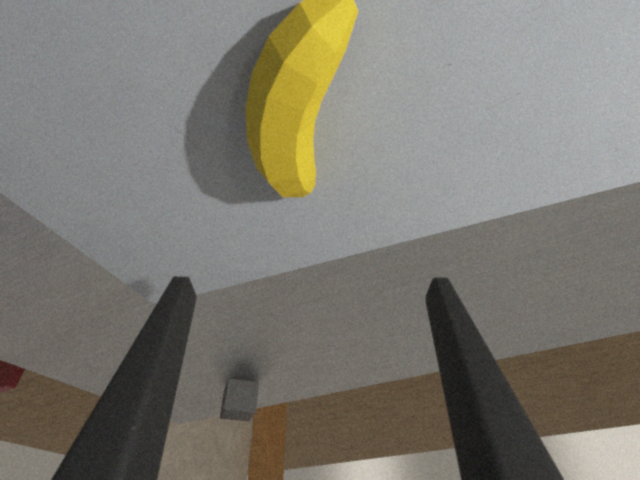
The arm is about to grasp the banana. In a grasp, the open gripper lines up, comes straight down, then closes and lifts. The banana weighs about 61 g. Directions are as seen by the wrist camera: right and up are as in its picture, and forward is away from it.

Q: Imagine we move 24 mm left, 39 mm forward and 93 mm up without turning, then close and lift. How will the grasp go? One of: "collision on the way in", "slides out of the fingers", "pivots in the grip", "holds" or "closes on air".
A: holds
